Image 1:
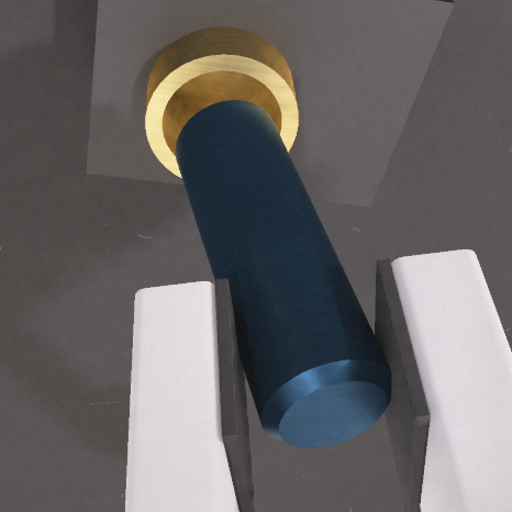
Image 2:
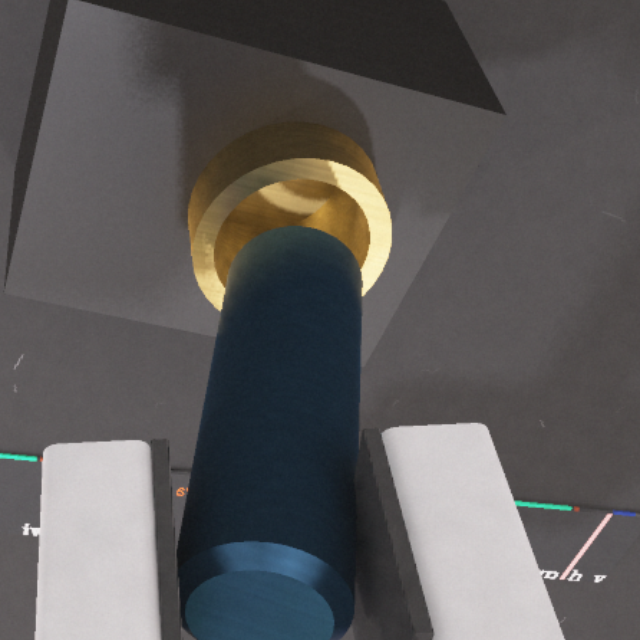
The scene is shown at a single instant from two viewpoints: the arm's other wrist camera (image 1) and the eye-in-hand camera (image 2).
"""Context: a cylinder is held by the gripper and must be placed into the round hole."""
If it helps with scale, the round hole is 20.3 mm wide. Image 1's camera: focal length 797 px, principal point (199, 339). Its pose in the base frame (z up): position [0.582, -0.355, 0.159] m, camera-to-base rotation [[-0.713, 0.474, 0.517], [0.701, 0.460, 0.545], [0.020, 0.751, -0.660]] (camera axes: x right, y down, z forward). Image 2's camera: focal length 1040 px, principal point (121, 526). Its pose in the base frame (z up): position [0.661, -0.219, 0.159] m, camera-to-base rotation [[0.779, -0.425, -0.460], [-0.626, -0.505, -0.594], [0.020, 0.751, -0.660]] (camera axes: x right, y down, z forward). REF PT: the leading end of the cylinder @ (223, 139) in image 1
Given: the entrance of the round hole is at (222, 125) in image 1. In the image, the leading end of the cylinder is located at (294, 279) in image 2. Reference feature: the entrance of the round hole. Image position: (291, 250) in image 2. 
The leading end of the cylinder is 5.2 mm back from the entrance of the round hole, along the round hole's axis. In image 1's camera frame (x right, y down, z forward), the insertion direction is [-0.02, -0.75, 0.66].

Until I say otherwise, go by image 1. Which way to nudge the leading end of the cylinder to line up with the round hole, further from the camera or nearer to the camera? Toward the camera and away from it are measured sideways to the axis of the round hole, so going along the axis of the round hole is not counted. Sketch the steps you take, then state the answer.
Image 1: tip at (223, 139), round hole at (222, 125)
Image 2: tip at (294, 279), round hole at (291, 250)
Let g be the gap along the axis, d the offset away from image 1's camera, and s the offset to the right in image 1
s ≈ 0.1 mm
In image 1 it looks 2.2 mm out along the axis: 0.56 g + 0.83 d = 2.2
In image 2 it looks 3.6 mm out along the axis: 0.58 g - 0.77 d - 0.26 s = 3.6
Solving: g = 5.2 mm, d = -0.8 mm
Answer: Further

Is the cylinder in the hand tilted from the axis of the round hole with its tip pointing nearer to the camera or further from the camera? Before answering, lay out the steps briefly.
If it were straight, the cylinder would be seen about 35° from end-on
It's seen about 38° from end-on
Its back end leans 38 - 35 = 3° further from the camera, so its tip points nearer to the camera
Answer: Nearer

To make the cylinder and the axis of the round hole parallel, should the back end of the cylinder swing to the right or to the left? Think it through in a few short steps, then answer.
Tip at (223, 139)
50 mm back along its center line: (317, 376)
If it were straight, that would be at (240, 378)
The difference has a component of 78.0 px to the right
At about 8.12 px/mm, that's 78.0 / 8.12 = 9.6 mm
Its back end leans asin(9.6 / 50) = 11° that way, so its tip points to the left
Answer: Left
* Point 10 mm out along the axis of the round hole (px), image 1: (224, 161)
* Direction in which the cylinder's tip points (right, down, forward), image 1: [-0.21, -0.75, 0.63]
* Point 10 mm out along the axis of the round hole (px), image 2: (301, 296)
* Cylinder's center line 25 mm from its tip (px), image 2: (281, 403)
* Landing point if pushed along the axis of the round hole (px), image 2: (289, 255)
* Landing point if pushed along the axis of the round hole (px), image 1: (222, 121)

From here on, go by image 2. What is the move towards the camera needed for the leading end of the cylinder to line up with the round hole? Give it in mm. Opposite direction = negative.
0.7

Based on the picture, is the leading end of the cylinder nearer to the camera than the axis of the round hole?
No

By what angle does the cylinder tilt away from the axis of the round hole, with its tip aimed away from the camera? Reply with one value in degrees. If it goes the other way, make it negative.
6

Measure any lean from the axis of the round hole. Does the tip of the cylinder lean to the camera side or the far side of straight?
It leans to the far side, by 6°.
